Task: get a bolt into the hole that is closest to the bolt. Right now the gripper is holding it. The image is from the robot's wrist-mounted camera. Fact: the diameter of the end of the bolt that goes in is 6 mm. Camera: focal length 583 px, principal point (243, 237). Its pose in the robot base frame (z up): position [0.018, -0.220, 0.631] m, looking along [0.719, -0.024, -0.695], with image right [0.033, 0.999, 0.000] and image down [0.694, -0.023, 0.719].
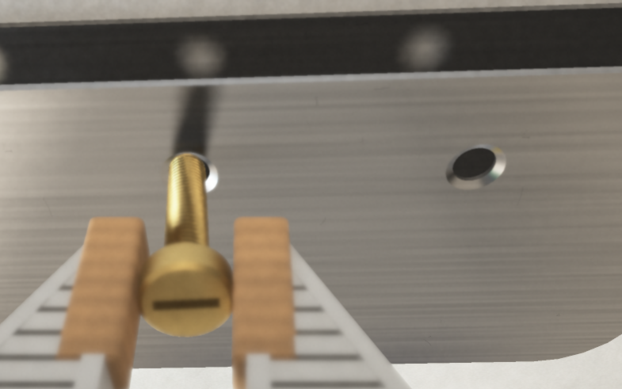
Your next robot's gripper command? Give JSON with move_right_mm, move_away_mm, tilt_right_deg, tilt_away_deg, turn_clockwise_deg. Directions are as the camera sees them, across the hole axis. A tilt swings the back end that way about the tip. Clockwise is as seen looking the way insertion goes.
{"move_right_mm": 0.4, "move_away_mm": 2.6, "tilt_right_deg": -3, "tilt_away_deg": 12, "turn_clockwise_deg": 0}

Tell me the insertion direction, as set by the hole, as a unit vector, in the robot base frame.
[0.00, 0.00, -1.00]

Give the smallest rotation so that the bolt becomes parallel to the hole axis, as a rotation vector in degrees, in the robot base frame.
[5, 11, 0]

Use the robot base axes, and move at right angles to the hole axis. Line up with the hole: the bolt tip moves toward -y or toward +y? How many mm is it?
-y, 0.1 mm

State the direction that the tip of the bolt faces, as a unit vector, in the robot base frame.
[0.20, -0.08, -0.98]

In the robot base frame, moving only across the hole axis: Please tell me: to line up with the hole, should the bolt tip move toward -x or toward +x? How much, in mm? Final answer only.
+x, 2.7 mm
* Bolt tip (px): (187, 168)
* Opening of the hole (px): (189, 175)
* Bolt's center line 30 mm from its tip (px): (186, 283)
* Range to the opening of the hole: 10.0 cm
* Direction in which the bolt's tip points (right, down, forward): [-0.08, -0.56, 0.82]
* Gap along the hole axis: 1.6 mm
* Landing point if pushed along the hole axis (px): (187, 162)
